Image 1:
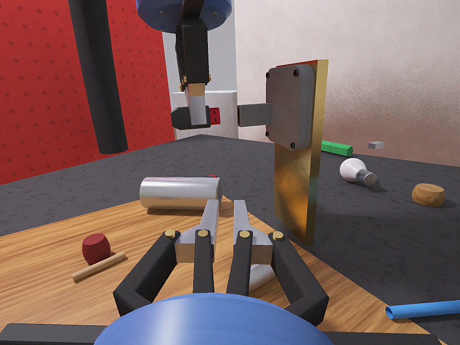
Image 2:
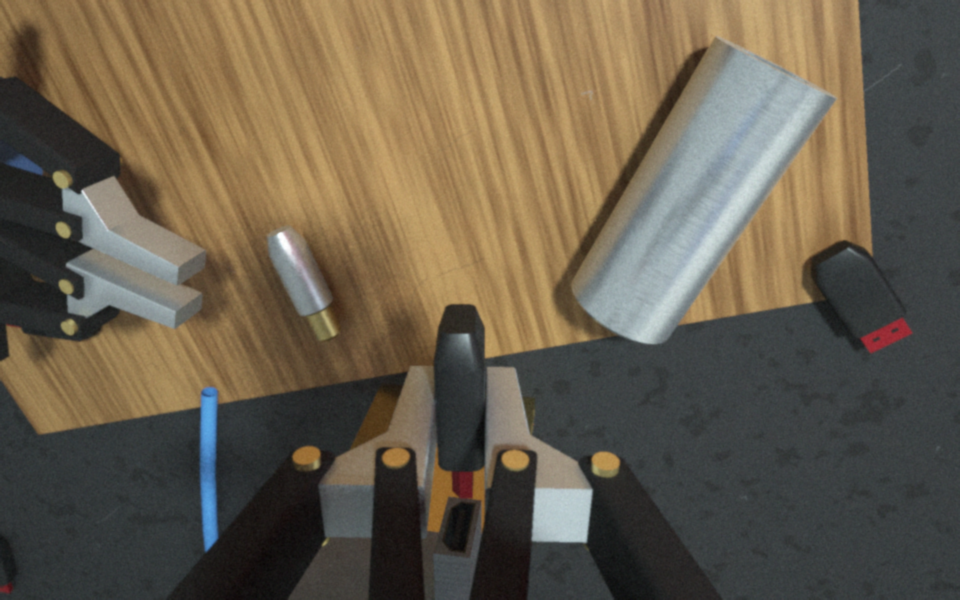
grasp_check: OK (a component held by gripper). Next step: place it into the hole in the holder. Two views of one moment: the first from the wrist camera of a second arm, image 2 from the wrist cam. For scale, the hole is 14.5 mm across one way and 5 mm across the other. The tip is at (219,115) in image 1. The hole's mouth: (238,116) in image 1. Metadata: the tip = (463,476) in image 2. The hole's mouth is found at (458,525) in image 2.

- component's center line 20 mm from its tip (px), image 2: (461,402)

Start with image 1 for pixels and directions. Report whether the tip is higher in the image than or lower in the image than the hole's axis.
higher
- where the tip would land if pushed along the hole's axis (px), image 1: (238,114)
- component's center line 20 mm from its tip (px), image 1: (196,117)
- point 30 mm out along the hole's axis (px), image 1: (204,118)
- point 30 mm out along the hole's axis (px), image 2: (457,423)
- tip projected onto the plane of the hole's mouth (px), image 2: (463,530)

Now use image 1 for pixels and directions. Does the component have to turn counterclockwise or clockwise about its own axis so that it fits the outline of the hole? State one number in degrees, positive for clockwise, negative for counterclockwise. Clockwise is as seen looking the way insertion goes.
8

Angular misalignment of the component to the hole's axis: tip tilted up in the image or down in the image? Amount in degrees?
0 degrees

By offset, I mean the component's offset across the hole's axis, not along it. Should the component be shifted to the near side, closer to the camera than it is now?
Yes

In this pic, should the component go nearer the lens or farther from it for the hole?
Nearer
